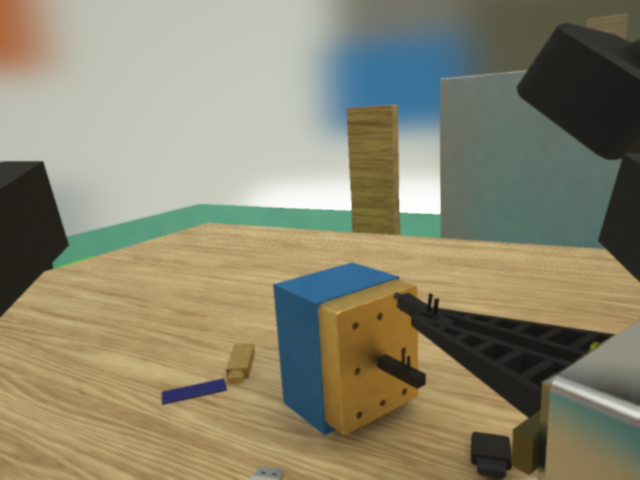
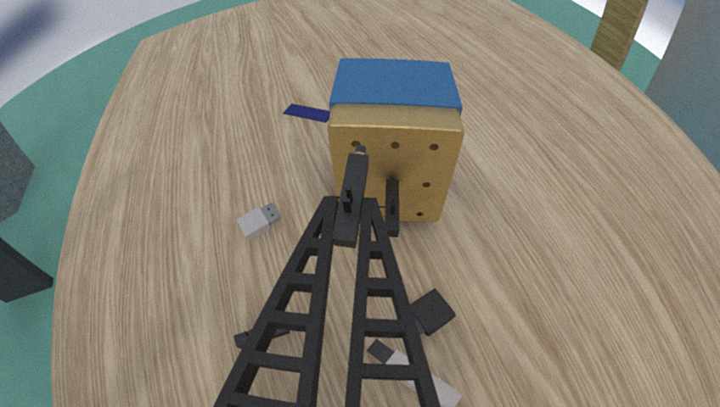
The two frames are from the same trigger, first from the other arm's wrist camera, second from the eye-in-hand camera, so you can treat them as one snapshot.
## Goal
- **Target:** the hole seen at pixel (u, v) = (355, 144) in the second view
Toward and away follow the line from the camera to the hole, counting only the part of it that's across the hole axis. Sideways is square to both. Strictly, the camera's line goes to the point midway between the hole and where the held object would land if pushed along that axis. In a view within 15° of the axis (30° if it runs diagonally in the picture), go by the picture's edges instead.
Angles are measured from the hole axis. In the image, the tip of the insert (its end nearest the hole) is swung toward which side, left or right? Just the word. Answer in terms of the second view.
right
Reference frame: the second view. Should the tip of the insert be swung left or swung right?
It should be swung left.
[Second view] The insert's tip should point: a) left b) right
a
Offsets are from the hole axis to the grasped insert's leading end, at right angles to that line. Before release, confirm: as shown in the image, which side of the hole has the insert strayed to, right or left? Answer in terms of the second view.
Right
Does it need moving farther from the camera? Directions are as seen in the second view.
Yes.
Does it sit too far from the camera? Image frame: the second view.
No.
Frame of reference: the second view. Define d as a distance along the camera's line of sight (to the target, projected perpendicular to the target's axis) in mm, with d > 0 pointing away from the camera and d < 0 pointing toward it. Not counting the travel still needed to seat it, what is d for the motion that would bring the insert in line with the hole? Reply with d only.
24
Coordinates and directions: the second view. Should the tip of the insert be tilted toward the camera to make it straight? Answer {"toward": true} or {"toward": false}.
{"toward": false}
